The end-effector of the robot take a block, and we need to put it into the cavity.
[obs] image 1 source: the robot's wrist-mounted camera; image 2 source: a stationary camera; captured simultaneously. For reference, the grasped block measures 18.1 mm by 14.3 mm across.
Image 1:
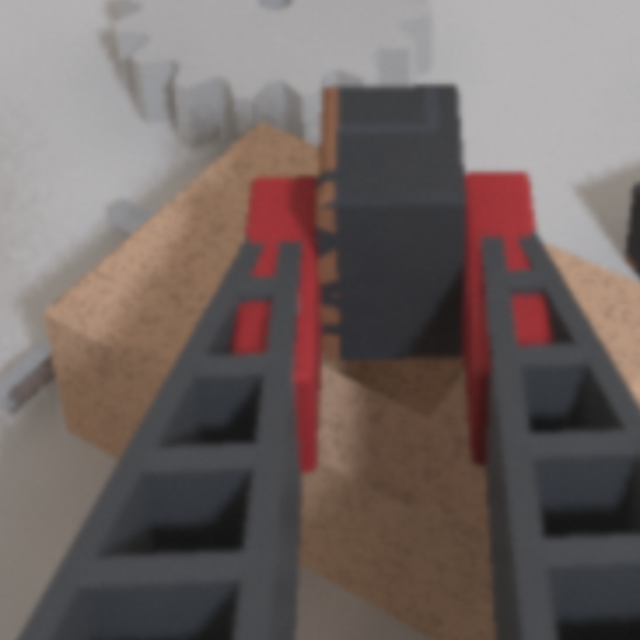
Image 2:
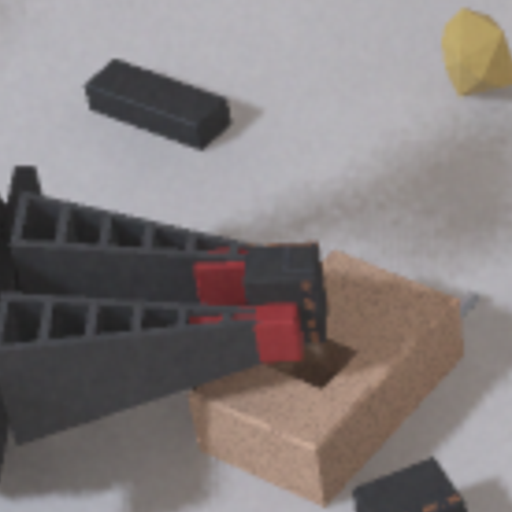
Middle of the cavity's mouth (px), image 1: (414, 327)
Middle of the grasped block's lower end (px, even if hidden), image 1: (392, 300)
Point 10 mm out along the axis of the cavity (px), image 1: (415, 264)
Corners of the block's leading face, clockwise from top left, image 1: (336, 247), (447, 244), (453, 356), (332, 360)
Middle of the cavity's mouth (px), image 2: (309, 357)
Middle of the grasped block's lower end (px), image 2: (291, 327)
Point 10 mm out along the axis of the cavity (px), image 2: (304, 329)
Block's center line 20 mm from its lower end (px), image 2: (282, 269)
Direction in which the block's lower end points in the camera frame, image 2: [0.07, 0.69, 0.72]
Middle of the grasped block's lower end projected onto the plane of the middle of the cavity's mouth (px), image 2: (295, 351)
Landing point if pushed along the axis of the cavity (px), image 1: (393, 352)

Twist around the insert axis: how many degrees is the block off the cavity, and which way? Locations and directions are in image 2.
33.7°, counterclockwise

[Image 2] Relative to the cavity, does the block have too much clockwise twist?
No.

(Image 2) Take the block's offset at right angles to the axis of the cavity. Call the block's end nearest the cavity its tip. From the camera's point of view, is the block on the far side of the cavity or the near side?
The far side

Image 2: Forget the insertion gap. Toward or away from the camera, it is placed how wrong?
Too far away from the camera

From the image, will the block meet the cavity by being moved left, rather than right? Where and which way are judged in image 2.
No

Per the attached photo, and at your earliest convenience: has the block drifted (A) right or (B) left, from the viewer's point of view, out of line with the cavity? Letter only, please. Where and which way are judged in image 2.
B

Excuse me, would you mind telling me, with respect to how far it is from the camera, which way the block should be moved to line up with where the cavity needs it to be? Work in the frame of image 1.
Farther from the camera

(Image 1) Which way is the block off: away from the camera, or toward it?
toward
